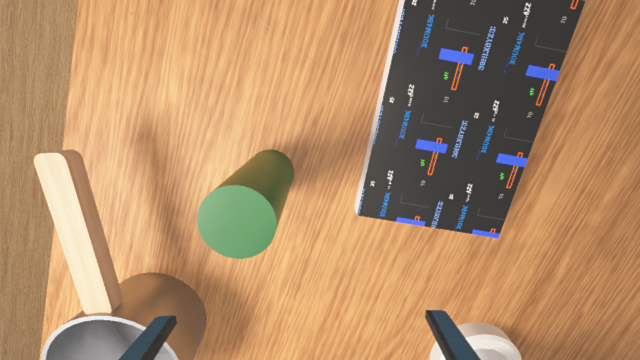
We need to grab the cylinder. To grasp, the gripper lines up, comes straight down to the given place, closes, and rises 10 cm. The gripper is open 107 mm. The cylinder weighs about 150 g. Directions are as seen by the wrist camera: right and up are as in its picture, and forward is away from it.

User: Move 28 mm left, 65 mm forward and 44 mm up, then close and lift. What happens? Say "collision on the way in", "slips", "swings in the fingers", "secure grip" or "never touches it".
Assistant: secure grip

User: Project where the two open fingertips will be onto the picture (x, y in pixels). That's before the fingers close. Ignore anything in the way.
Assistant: (183, 204) and (346, 200)

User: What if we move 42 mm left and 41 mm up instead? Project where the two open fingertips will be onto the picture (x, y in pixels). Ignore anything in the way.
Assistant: (78, 223) and (326, 218)

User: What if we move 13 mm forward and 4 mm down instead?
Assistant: (189, 313) and (415, 308)

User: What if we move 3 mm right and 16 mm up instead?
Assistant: (184, 280) and (432, 275)
